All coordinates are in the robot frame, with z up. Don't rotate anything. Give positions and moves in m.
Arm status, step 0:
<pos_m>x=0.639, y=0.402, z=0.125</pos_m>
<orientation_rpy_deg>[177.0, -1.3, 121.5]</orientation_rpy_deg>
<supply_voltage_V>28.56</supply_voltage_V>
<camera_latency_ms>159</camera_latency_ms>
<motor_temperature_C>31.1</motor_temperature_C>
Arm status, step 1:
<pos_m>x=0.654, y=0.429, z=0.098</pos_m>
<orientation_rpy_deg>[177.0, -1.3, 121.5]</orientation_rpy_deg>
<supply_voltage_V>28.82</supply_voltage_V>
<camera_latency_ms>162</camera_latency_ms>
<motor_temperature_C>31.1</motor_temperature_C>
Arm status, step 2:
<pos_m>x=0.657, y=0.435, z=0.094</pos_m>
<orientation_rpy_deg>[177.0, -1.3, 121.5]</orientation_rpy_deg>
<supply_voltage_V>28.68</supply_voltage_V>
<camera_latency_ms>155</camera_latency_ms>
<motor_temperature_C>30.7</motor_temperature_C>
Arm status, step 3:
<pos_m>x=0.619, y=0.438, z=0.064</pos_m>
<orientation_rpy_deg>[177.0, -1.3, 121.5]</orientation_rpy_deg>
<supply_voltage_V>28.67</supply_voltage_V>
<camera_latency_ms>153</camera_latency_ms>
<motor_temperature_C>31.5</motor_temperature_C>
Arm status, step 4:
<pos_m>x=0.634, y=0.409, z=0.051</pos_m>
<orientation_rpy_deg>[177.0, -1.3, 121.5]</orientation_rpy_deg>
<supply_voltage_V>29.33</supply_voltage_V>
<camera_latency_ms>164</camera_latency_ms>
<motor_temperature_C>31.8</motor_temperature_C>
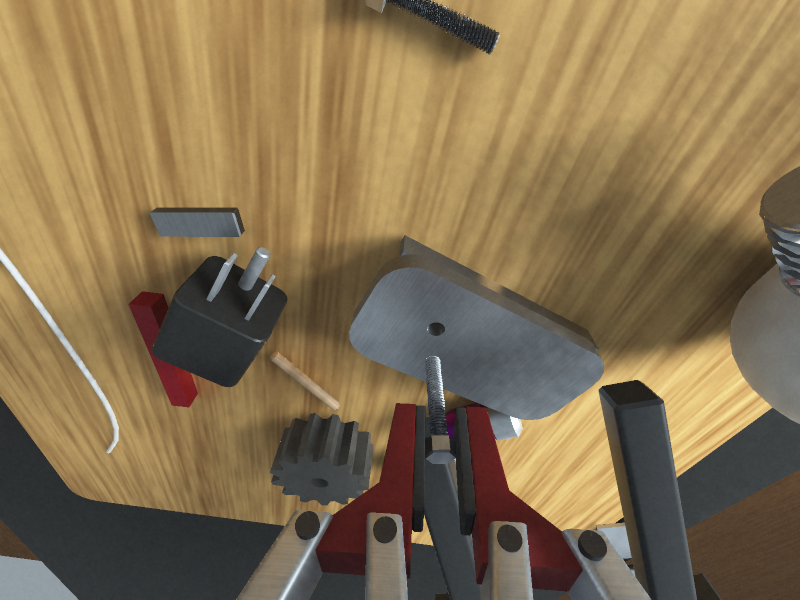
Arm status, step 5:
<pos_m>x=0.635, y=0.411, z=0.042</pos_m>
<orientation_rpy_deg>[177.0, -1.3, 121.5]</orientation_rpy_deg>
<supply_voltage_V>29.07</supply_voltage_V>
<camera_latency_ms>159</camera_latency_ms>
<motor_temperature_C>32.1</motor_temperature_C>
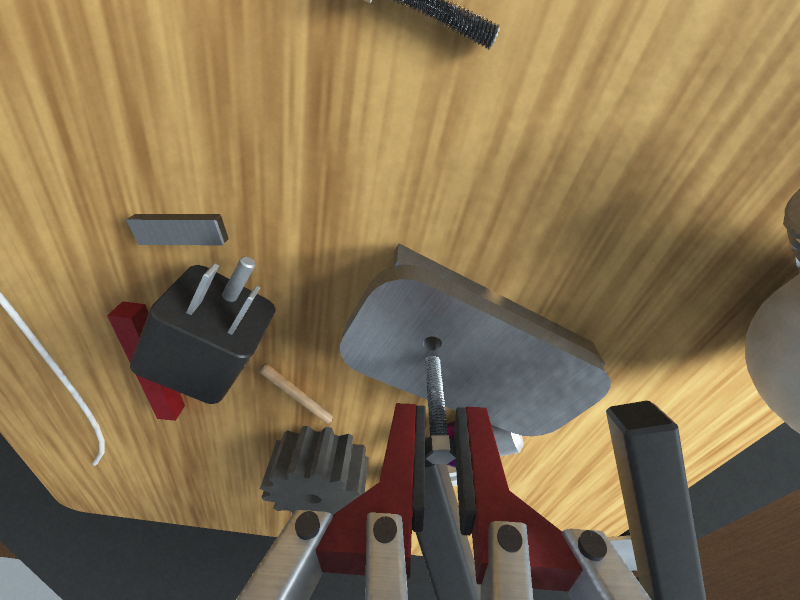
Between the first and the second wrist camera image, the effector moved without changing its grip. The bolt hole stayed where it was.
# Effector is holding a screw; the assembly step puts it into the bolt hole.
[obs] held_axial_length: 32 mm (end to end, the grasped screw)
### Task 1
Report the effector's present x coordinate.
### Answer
0.635 m
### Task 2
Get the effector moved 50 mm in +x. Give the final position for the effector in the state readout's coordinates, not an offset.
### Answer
x=0.685, y=0.411, z=0.042
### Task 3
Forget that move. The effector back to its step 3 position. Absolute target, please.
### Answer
x=0.619, y=0.438, z=0.064
